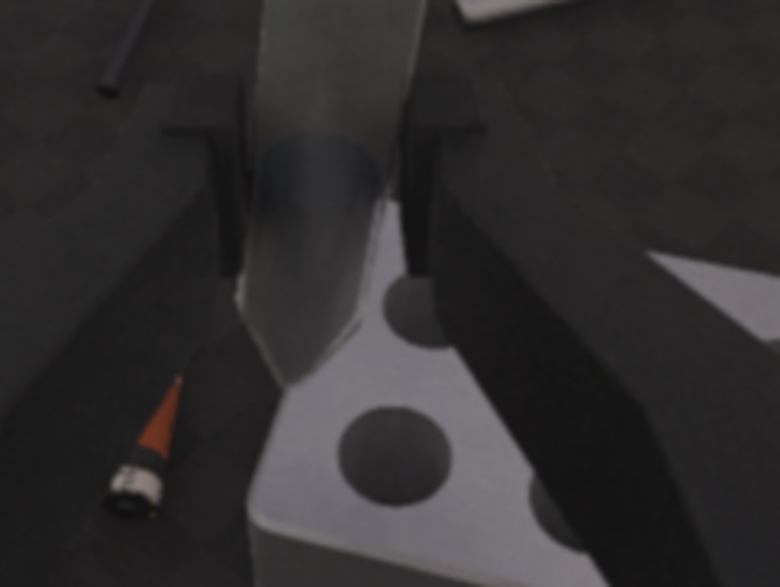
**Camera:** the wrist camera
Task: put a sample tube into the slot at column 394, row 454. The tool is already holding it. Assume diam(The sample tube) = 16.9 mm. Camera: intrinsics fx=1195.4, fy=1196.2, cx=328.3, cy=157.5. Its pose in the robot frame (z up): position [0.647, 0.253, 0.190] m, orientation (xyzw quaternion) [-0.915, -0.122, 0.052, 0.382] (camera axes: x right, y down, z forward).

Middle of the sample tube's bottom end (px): (291, 378)
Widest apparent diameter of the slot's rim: 116 px
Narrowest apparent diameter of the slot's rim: 101 px
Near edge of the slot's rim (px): (395, 507)
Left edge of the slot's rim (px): (337, 453)
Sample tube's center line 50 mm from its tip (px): (333, 83)
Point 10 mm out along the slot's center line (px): (397, 417)
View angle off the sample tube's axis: 41°
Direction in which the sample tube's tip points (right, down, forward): [-0.11, 0.77, 0.62]
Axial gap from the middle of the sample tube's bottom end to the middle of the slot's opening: 20.7 mm
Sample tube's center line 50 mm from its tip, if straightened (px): (280, 110)
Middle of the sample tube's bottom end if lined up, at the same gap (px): (400, 374)
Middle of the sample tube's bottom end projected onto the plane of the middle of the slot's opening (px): (294, 458)
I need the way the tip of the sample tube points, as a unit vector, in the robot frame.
[-0.08, -0.13, -0.99]
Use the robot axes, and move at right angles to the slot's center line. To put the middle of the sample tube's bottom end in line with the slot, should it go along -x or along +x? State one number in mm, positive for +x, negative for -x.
14.4
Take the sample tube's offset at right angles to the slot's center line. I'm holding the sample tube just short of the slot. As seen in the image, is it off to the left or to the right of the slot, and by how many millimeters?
To the left, 15.0 mm
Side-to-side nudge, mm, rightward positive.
15.0 mm
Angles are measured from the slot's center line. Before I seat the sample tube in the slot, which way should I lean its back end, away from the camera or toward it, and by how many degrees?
Toward the camera, by 6 degrees.
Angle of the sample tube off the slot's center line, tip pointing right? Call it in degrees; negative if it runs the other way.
-6
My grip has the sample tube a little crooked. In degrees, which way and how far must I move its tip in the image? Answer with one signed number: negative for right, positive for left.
-6°
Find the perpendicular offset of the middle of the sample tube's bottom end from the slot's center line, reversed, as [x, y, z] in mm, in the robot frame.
[14.4, 4.5, 0.0]
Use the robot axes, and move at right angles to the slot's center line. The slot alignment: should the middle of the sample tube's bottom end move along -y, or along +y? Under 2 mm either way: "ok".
+y
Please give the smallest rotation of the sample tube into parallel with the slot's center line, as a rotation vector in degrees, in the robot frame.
[7, -5, 0]
